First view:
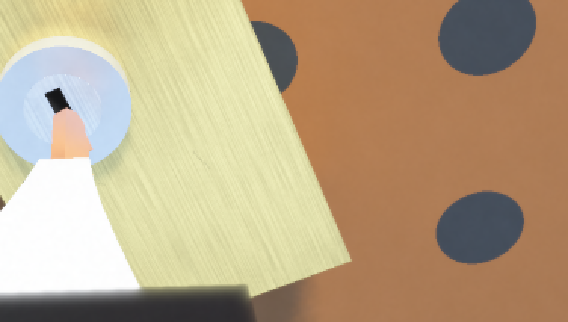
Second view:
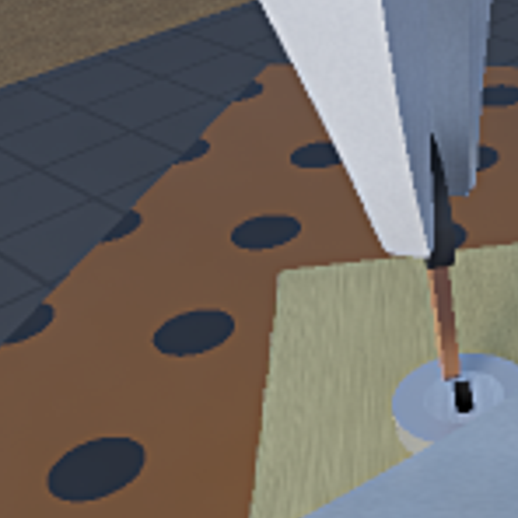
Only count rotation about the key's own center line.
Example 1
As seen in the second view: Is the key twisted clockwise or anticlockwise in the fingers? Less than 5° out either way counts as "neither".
Anticlockwise

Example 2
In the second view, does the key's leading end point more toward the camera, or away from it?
Away
